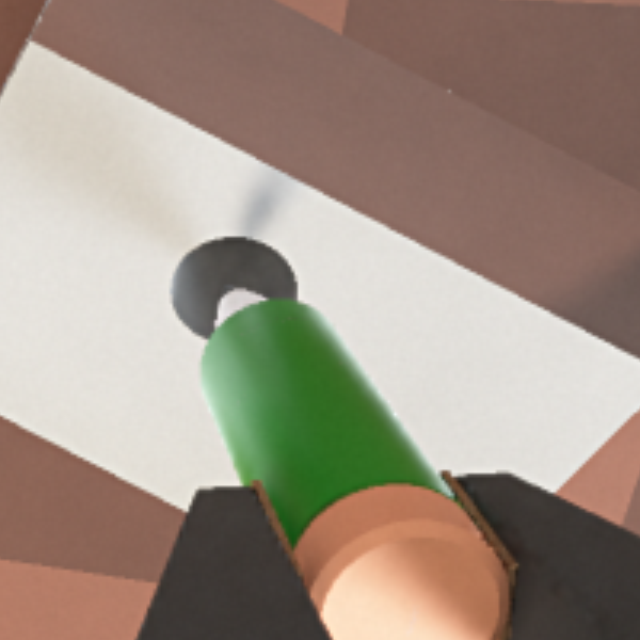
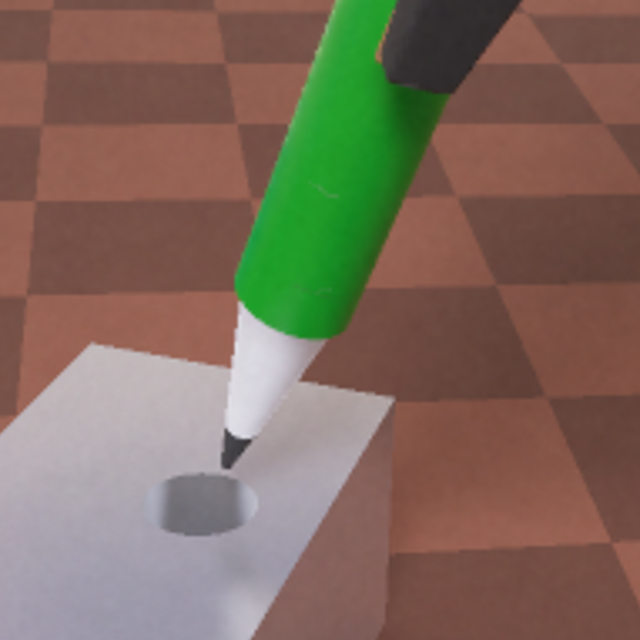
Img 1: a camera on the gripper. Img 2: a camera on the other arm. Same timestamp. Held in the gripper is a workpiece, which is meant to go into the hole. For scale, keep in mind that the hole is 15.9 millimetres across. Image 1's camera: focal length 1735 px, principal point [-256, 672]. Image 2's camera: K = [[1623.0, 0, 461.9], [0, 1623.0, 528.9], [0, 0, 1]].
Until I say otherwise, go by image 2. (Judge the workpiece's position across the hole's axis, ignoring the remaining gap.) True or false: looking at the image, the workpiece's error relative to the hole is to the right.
True
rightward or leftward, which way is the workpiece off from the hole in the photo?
rightward
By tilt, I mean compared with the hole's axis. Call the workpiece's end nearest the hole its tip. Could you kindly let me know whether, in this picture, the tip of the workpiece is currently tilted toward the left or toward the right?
The tip is tilted toward the left.
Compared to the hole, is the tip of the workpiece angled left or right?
Left.
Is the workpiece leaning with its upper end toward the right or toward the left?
Its upper end is leaning toward the right.
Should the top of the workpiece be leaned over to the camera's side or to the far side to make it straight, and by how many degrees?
To the far side, 14 degrees.
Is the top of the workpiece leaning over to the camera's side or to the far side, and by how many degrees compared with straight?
To the camera's side, 14 degrees.
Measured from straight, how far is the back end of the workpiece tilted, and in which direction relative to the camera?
14°, toward the camera
